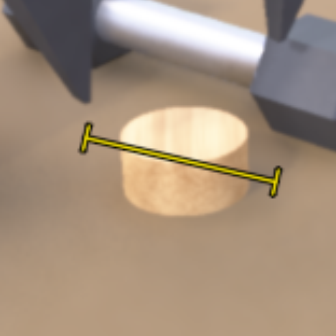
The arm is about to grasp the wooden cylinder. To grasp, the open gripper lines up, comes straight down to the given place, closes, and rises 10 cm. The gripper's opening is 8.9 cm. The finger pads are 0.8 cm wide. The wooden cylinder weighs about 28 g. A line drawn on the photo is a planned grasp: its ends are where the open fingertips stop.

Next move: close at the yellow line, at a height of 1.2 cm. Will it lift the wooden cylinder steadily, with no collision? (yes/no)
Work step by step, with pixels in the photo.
Open fingertips: (85, 137) and (275, 182)
Way in: clear.
The fingers overlap it by 1.2 cm from their tips.
Width at the pads: 4.9 cm
Once gripped, the pads press on it head-on.
Weight: about 28 g
Center of mass: (185, 160), 0.0 cm horizontally from the middle of where it's gripped
The pads can hold that.
Answer: yes
